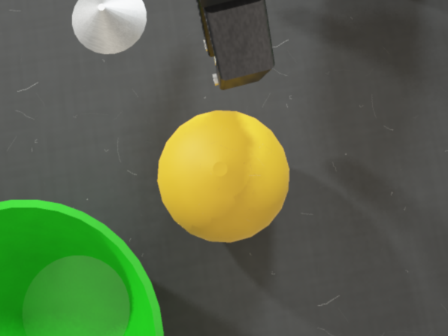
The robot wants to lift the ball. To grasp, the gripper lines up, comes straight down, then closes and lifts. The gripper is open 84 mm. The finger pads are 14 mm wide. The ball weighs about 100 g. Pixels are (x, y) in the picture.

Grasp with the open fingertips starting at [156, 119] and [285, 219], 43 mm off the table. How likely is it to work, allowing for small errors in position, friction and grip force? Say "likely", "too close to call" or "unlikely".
likely
